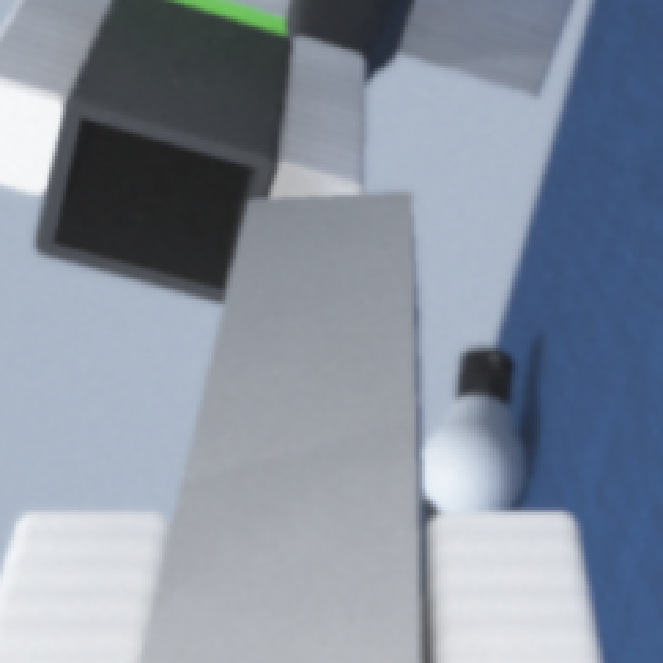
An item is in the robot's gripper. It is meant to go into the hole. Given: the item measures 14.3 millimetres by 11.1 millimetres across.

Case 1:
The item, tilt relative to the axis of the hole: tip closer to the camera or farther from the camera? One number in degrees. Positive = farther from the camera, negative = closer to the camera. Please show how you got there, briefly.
Tip at (335, 253)
50 mm back along its center line: (308, 541)
If it were straight, that would be at (318, 588)
The difference has a component of 43.9 px closer to the camera
At about 12.82 px/mm, that's 43.9 / 12.82 = 3.4 mm
Its tail end leans asin(3.4 / 50) = 4° that way, so its tip points farther from the camera
=> 4
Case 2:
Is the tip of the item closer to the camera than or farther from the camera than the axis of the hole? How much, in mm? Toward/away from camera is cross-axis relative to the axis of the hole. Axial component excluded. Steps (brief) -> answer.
Tip at (335, 253), hole at (154, 206)
Gap along the axis ≈ 1.7 mm
Pushed straight in, it lands at (335, 245)
Its miss has a component of 6.7 px farther from the camera
Scale that way ≈ 10.23 px/mm
Offset = 6.7 / 10.23 = 0.7 mm
=> 0.7 mm farther
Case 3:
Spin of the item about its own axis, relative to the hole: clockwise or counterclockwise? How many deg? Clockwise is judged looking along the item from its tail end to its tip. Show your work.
Across its tip, its midline runs from (255, 258) to (415, 249)
Matched to the hole, that would run from (257, 230) to (411, 276)
So it's rolled about 21° counterclockwise
=> 21 deg counterclockwise
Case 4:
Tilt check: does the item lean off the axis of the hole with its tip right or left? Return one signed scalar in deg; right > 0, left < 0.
1
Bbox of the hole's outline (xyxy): [52, 116, 258, 290]
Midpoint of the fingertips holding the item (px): (301, 577)
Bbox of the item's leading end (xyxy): [248, 190, 418, 315]
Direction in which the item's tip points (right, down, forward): [-0.03, -0.48, 0.88]
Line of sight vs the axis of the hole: 25 deg
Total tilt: 4 deg
